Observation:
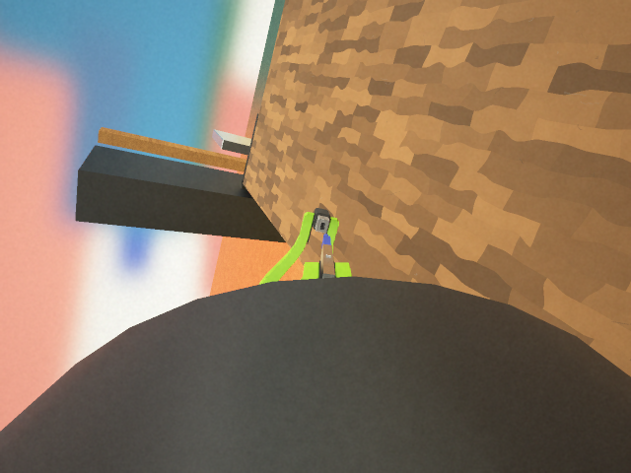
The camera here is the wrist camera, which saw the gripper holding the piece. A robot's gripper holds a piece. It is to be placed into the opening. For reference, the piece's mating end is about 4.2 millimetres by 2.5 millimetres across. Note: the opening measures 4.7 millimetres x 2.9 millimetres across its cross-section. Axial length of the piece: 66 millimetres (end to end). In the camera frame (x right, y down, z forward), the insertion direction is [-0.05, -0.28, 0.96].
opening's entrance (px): [322, 226]
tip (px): [325, 237]
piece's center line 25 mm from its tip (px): [326, 250]
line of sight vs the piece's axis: 16°
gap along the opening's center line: 25.0 mm
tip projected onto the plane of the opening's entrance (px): [322, 226]
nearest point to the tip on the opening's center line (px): [325, 237]

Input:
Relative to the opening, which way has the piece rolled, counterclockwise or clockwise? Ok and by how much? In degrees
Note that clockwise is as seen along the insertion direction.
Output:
Hard to tell from this view: probably between 1° clockwise and 37° counterclockwise. A closer look or another angle would help.

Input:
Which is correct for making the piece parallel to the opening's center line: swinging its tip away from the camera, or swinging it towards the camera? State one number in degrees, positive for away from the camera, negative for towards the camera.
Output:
-2

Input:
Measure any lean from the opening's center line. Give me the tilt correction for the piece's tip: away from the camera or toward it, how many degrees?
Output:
Toward the camera, 2°

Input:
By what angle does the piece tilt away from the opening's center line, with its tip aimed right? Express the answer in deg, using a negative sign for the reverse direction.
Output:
3

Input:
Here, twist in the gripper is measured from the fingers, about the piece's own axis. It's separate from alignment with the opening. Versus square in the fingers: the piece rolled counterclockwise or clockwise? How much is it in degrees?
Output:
Hard to tell from this view: somewhere between 23° clockwise and 14° counterclockwise. A closer look or another angle would help.
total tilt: 4°
